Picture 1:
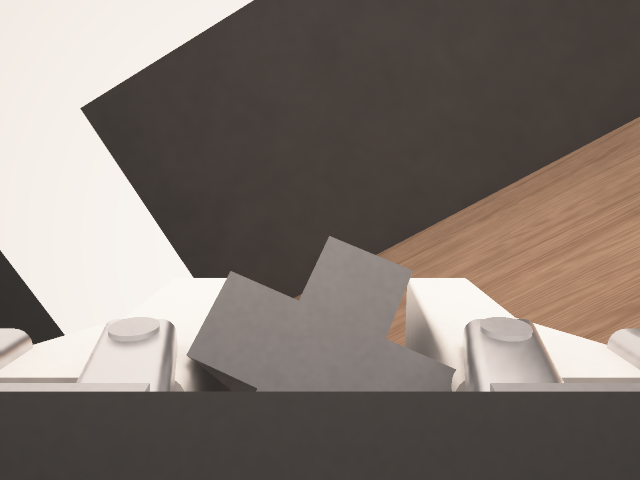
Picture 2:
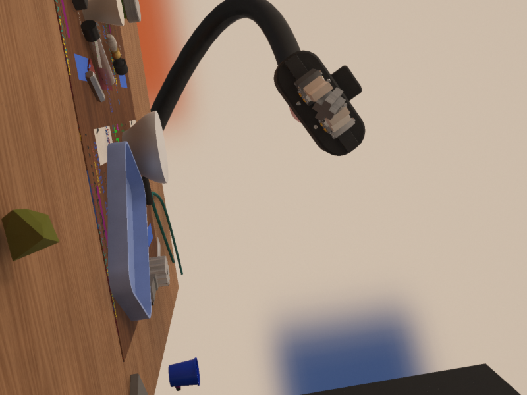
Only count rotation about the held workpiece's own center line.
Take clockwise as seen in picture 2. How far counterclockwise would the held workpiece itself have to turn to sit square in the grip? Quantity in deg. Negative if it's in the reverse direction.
-24
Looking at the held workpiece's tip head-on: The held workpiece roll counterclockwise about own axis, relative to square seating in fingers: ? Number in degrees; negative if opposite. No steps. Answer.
24
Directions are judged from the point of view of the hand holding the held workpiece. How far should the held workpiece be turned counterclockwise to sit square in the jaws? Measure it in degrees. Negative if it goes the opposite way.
24
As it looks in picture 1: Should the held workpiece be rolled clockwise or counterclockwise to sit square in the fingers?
Counterclockwise
